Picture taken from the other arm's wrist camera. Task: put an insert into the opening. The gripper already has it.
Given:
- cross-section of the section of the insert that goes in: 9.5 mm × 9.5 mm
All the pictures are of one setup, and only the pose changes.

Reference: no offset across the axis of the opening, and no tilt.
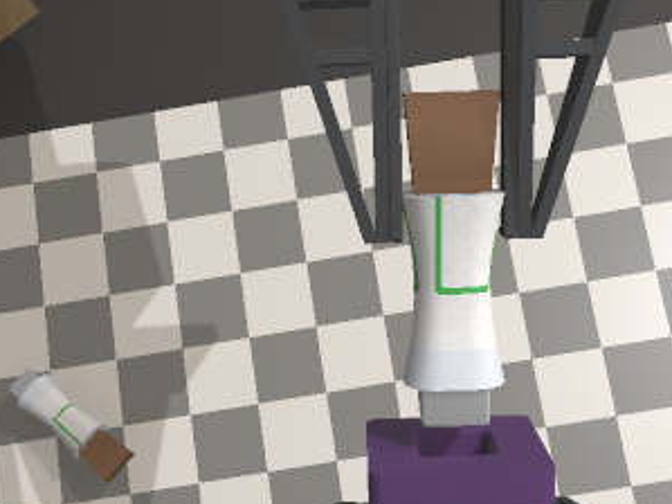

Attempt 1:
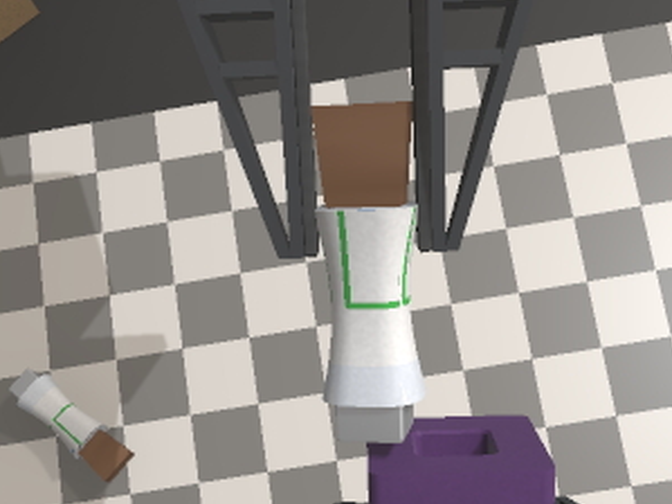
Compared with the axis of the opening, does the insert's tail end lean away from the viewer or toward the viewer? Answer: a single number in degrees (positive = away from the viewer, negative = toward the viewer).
0
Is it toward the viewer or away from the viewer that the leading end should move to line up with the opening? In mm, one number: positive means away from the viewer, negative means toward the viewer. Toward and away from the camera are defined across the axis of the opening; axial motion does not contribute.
3.3
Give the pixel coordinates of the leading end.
(376, 432)

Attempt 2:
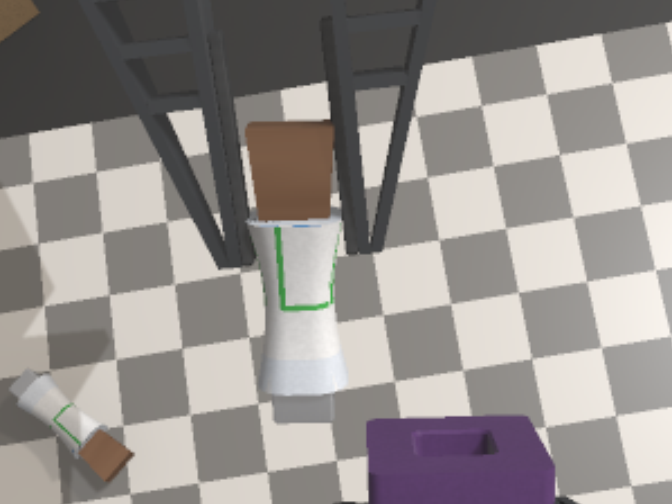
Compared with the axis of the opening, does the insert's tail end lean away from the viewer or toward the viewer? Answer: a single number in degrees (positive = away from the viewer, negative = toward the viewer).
-10
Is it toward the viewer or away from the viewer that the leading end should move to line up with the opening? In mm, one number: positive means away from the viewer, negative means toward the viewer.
-15.2
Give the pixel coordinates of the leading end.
(305, 410)

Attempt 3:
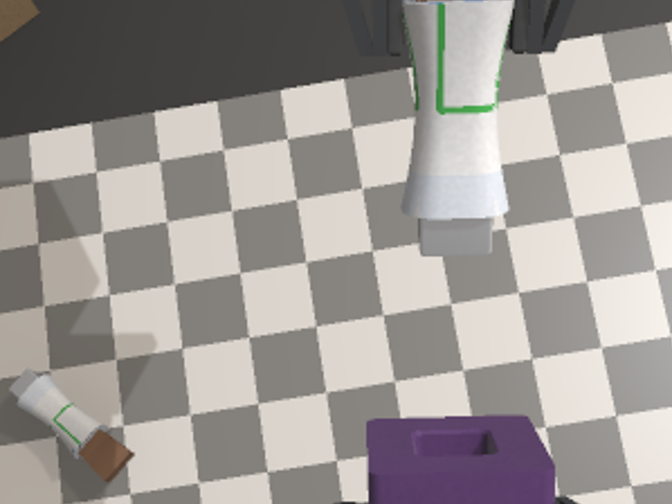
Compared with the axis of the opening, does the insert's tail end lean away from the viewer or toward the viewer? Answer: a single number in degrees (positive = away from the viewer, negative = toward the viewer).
-9
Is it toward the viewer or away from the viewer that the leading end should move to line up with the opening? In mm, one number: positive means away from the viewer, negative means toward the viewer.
1.7
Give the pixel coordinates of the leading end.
(454, 246)

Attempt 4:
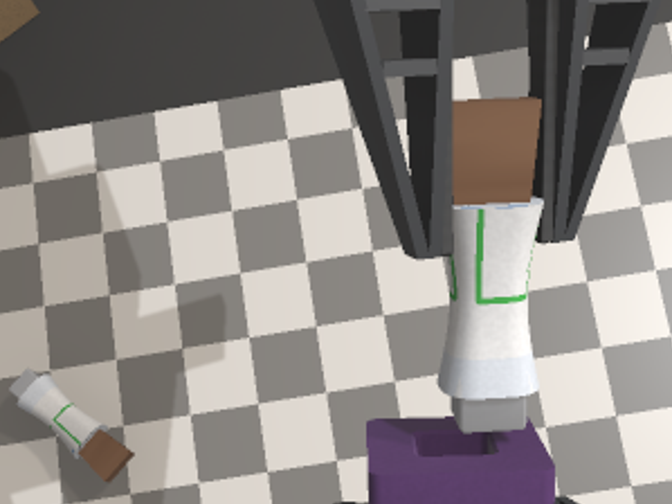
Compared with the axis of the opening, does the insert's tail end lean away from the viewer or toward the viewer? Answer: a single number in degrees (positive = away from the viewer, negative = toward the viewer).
-4
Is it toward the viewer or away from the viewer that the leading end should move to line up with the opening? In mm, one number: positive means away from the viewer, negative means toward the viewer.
-2.3
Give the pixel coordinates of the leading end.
(487, 419)
